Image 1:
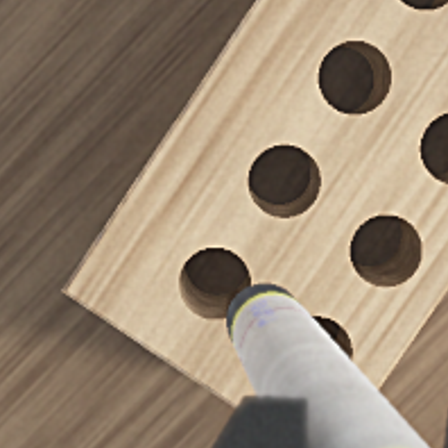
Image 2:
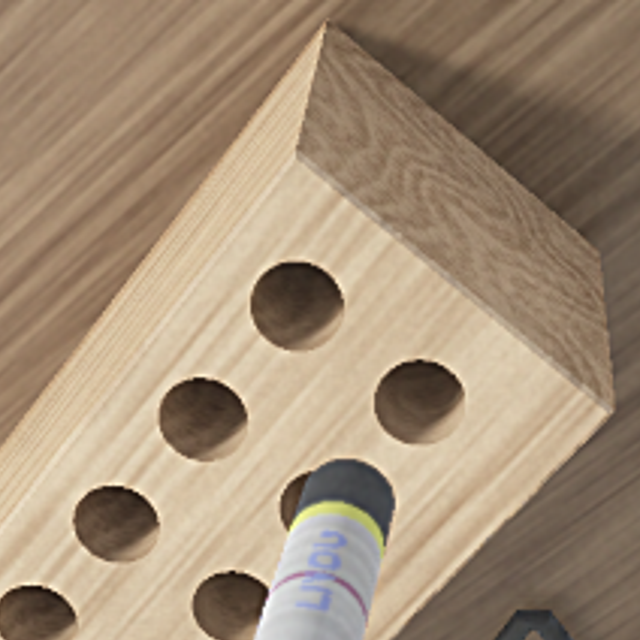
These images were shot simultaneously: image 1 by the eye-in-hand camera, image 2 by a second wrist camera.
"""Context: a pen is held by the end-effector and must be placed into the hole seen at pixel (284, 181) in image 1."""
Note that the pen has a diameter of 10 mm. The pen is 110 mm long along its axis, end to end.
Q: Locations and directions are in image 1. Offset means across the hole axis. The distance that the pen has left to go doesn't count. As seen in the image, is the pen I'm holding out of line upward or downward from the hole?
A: downward

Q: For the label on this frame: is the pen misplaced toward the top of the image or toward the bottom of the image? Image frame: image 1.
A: Bottom

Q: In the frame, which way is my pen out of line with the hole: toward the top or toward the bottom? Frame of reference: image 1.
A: bottom

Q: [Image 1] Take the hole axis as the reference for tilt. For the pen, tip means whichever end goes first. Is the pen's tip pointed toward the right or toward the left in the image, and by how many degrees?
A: Toward the left, 4°

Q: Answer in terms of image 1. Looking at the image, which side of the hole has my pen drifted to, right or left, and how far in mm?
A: Left, 3.6 mm
